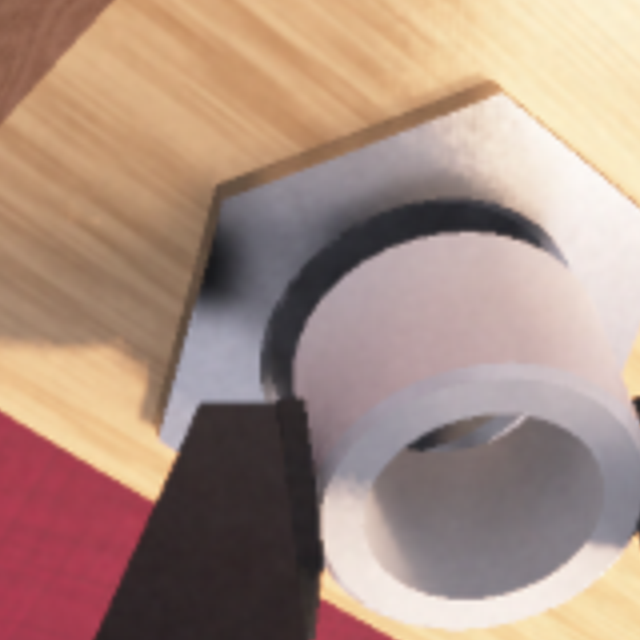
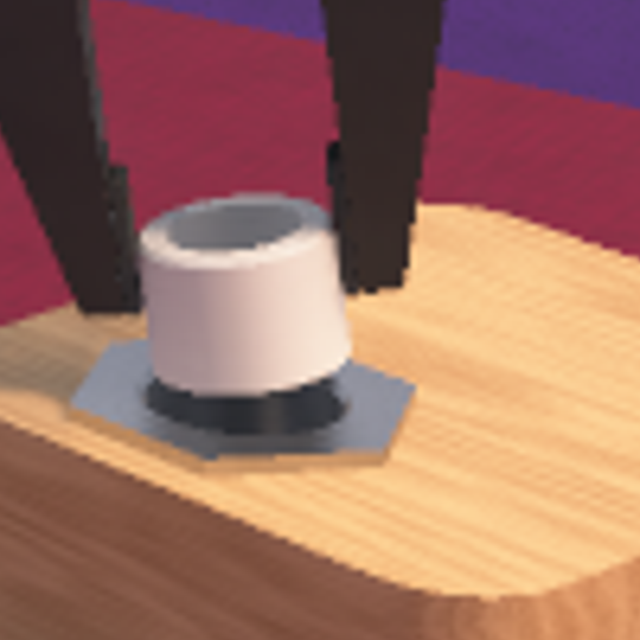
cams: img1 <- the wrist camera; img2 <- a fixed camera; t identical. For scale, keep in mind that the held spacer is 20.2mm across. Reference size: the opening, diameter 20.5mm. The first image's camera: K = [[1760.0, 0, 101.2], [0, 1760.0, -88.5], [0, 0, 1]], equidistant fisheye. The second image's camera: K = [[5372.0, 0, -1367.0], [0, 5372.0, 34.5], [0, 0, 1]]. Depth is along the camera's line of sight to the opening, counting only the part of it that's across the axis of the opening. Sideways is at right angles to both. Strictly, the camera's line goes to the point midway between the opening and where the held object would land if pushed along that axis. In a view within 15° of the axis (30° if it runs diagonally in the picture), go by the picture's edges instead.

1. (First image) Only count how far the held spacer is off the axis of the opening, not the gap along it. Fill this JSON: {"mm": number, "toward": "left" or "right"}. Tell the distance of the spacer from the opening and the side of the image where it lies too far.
{"mm": 1, "toward": "right"}
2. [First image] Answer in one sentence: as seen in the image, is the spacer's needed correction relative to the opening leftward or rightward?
Its needed correction is leftward.
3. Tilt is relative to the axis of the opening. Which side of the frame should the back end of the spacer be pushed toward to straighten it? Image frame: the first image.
Right
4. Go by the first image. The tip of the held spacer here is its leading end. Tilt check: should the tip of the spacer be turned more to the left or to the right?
left
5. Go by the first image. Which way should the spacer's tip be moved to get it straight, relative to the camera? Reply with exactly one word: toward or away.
toward
